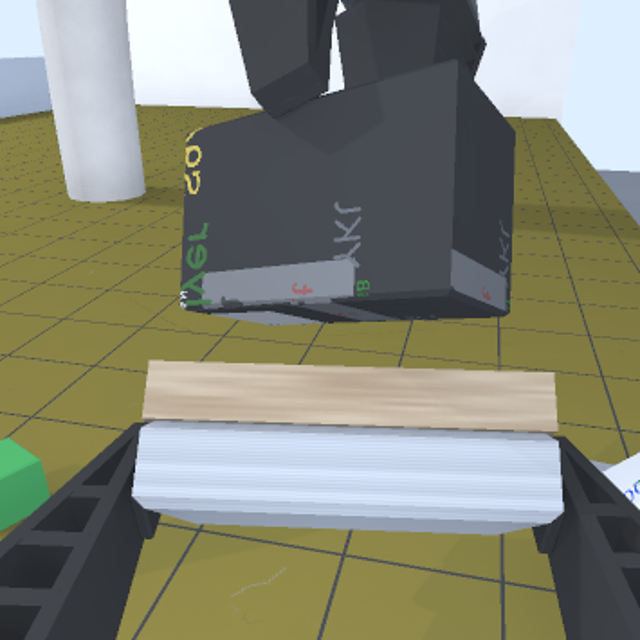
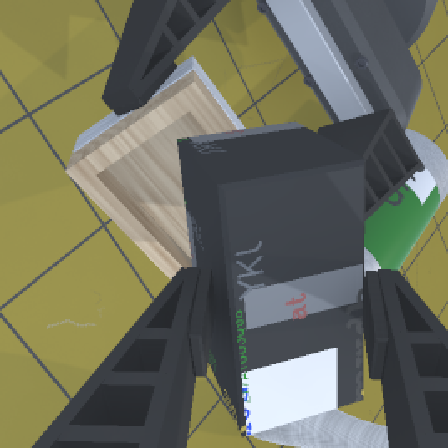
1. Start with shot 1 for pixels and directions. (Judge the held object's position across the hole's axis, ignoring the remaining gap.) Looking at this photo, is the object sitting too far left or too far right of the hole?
It's sitting too far left.
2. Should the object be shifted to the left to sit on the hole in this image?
No
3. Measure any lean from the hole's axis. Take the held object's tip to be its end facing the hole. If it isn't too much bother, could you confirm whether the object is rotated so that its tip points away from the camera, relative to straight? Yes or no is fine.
Yes
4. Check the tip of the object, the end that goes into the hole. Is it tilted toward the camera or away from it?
Away from it
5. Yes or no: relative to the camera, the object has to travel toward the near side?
No
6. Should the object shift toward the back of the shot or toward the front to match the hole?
Toward the back
